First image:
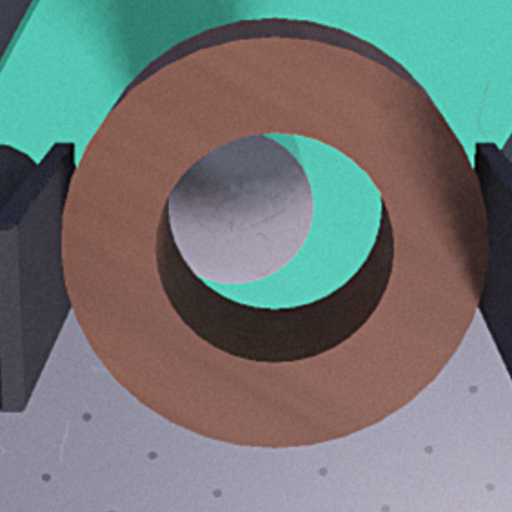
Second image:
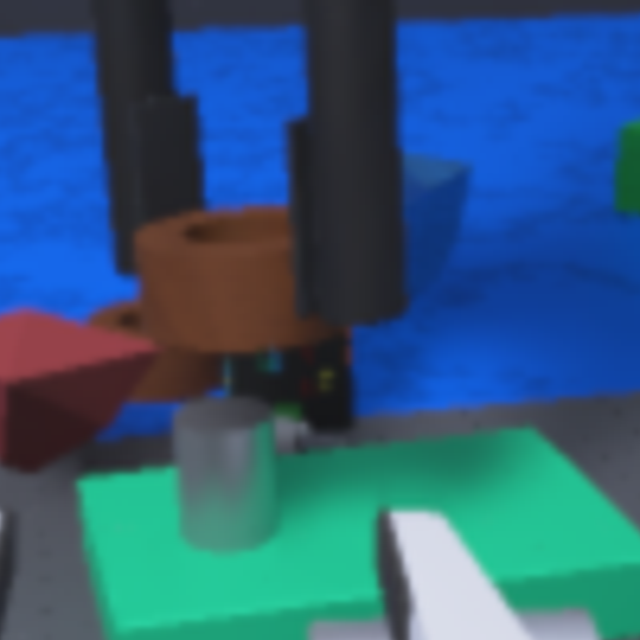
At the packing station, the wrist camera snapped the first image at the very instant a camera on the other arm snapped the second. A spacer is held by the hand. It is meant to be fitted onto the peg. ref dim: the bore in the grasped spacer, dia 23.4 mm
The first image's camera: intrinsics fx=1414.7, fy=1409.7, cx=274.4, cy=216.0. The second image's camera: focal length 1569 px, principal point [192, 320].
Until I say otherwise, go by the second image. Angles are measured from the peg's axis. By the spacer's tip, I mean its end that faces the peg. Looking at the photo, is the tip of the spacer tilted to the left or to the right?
To the right.
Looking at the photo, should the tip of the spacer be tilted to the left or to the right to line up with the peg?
To the left.
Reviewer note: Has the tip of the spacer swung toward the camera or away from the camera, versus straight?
The tip has swung 2° toward the camera.
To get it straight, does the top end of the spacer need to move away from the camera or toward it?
Toward
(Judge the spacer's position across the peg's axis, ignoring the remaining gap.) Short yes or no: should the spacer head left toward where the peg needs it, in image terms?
Yes
